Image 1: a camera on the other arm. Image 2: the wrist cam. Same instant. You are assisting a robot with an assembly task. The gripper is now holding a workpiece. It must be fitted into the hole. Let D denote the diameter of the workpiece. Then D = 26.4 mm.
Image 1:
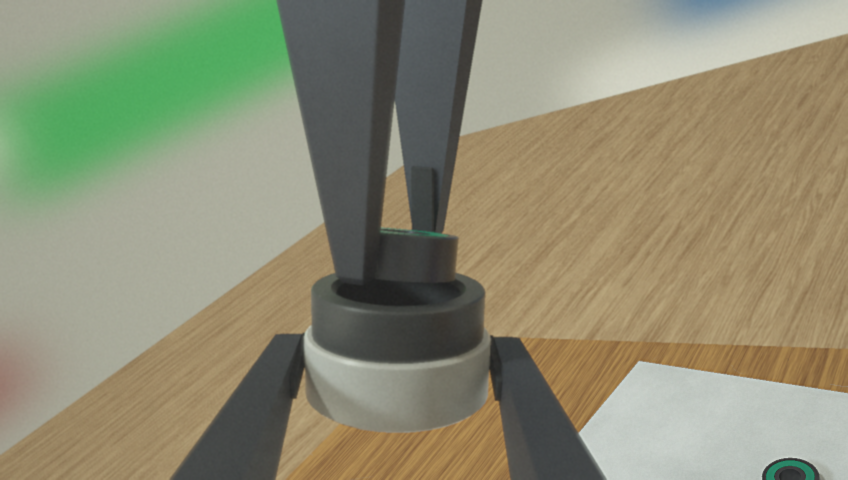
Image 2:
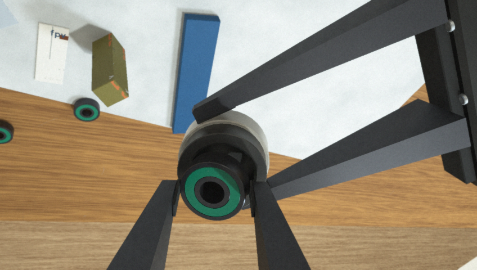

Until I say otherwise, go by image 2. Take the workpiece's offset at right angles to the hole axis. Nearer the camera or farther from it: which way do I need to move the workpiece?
Nearer the camera.
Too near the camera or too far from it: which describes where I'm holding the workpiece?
Too far from it.
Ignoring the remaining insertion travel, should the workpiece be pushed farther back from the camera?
No.
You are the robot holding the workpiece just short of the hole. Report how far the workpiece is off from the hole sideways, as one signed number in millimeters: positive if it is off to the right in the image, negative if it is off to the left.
-1.4 mm
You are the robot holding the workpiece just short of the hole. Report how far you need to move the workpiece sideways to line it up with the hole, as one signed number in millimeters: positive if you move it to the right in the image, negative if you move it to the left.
+1.4 mm
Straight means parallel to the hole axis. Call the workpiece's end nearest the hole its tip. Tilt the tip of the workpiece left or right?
Left
